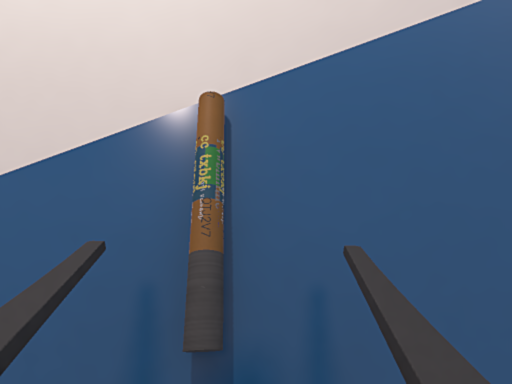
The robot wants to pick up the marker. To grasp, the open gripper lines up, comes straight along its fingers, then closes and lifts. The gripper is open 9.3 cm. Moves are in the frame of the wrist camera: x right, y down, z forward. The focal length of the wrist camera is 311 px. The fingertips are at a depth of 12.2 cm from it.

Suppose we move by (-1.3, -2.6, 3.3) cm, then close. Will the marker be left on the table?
Yes
